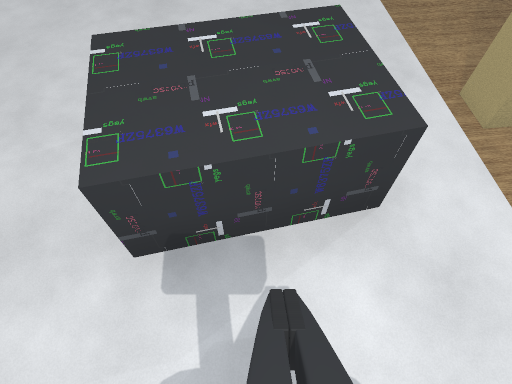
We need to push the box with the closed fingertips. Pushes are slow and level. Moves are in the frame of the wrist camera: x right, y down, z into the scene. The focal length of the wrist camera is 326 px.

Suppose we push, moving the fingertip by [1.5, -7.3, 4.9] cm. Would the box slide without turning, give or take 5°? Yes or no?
No
